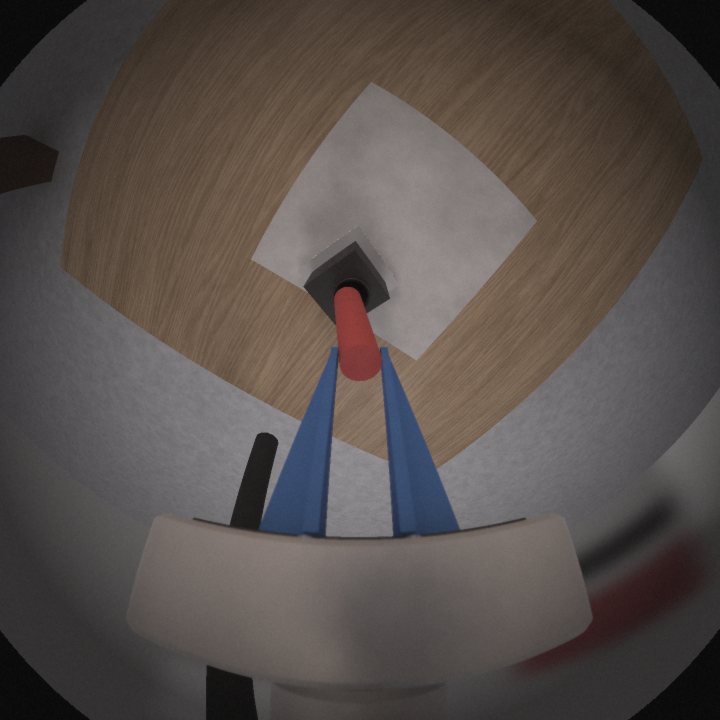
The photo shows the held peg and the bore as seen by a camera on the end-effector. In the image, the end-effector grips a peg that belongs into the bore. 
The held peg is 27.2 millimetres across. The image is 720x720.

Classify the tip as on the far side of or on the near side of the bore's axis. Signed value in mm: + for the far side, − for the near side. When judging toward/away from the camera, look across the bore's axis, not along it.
+3.1
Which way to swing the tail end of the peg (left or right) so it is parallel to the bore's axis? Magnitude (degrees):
6 degrees left
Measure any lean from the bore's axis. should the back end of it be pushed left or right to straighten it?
left
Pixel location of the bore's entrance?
(351, 296)
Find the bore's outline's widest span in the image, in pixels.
32
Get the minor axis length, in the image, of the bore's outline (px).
30
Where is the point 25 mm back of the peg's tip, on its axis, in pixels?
(349, 308)
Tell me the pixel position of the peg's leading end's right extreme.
(360, 300)
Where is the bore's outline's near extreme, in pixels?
(353, 281)
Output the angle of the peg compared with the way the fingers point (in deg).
8
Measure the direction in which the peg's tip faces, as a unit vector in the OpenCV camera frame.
[-0.11, -0.52, 0.85]
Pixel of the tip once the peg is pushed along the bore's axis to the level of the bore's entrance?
(347, 299)
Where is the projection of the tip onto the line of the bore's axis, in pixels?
(351, 297)
